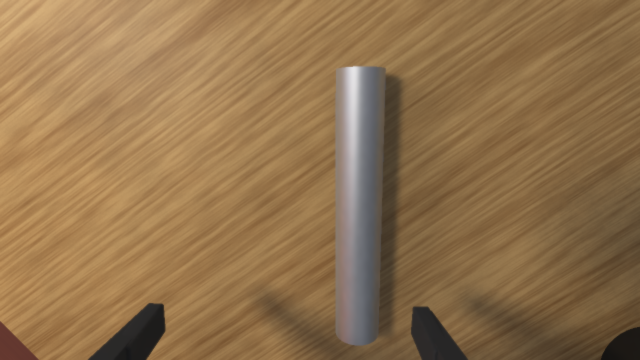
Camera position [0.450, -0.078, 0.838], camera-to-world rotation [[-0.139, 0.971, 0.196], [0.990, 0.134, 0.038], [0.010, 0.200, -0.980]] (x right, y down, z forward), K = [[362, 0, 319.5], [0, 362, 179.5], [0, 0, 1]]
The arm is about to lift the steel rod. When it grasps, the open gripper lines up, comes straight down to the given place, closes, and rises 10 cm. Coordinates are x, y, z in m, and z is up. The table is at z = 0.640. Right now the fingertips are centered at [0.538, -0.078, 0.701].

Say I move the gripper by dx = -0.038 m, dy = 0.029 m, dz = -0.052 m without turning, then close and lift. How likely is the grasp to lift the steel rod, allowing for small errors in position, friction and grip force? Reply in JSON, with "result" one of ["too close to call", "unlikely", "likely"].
{"result": "likely"}

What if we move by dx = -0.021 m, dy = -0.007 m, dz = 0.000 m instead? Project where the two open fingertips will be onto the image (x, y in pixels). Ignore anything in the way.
[150, 270] and [404, 273]

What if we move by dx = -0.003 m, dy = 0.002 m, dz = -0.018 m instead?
[185, 289] and [406, 291]
